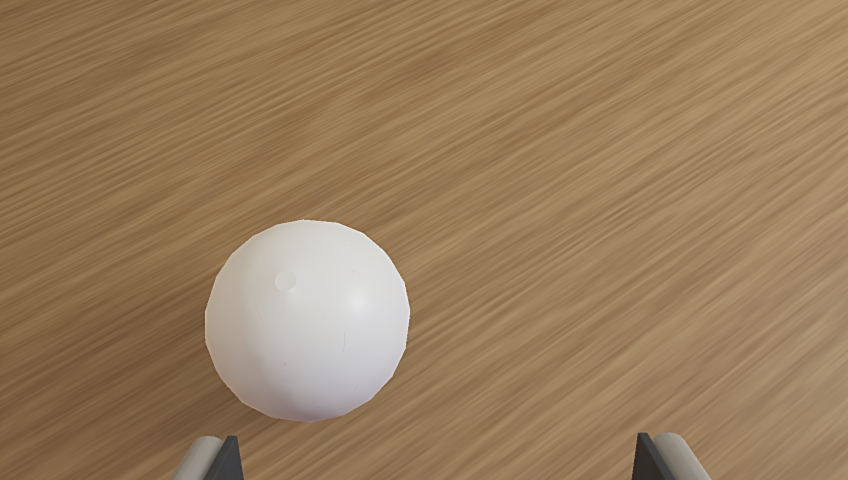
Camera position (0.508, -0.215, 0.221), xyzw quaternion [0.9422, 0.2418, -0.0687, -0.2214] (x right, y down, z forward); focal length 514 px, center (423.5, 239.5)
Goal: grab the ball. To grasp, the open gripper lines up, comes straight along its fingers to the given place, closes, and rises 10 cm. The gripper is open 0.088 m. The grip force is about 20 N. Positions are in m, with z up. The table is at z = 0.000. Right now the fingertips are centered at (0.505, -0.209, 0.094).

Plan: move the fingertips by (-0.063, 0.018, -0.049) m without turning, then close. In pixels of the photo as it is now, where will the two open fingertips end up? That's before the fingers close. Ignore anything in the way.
(181, 333) and (429, 330)

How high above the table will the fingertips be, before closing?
0.045 m

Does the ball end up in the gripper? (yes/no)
yes

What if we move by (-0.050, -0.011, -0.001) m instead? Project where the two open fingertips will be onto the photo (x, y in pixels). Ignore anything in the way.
(53, 401) and (413, 398)

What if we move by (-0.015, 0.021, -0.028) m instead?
(280, 379) and (576, 376)
